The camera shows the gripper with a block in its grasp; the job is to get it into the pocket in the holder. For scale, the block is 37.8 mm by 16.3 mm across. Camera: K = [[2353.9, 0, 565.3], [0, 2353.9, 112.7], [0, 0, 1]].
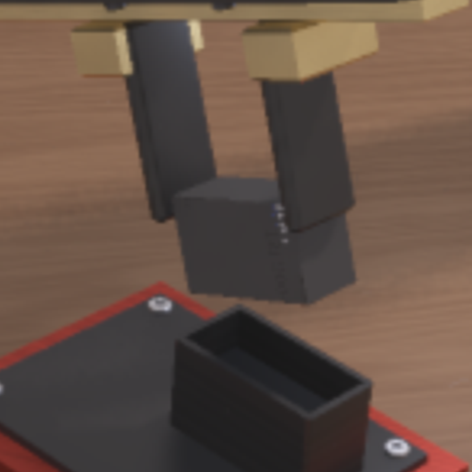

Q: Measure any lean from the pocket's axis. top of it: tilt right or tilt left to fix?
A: right
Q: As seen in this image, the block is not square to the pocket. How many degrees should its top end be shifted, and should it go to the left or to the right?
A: 14.8 degrees, to the right
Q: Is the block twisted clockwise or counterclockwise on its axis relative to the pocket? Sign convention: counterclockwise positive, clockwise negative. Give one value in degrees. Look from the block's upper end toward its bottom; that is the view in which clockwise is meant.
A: 0.9
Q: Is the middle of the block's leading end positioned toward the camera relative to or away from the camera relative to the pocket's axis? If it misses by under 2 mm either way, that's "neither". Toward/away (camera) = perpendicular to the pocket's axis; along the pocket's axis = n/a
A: Away
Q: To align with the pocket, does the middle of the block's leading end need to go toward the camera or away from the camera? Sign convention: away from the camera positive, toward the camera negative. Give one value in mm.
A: -4.3
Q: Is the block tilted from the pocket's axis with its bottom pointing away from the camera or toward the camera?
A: Toward
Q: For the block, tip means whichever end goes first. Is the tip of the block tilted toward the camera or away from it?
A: toward
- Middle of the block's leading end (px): [272, 287]
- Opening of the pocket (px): [273, 359]
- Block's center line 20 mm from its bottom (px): [257, 203]
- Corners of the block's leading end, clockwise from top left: [189, 293], [238, 271], [357, 282], [307, 305]
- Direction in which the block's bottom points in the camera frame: [0.14, 0.96, 0.22]
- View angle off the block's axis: 74.0°
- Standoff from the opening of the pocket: 16.6 mm
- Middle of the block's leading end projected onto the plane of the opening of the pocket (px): [266, 348]
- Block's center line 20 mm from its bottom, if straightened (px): [279, 212]
